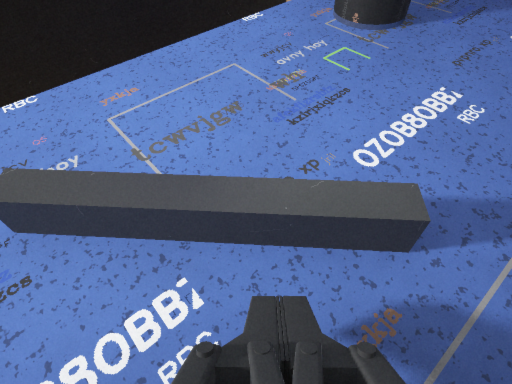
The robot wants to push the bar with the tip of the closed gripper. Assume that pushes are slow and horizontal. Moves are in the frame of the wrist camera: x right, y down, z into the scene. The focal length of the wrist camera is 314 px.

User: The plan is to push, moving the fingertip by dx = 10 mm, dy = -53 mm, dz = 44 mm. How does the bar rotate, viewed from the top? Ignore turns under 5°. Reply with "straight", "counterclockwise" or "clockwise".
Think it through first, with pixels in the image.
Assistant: The push goes from (278, 314) to (292, 176).
In the image, it goes mostly up.
The center of mass is at (203, 209). Projected to the push's height, it's at (201, 201).
The push's line passes right of the center of mass.
Pushing up, right of the center of mass, turns it counterclockwise.
Answer: counterclockwise

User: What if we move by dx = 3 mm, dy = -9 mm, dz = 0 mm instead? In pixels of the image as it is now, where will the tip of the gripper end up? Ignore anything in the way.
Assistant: (286, 290)

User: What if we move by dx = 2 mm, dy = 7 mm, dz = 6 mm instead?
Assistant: (283, 328)

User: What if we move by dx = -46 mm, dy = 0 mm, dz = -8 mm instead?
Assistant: (145, 323)

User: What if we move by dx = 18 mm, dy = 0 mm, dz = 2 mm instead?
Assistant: (325, 312)

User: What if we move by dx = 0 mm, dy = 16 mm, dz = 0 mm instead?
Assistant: (278, 358)
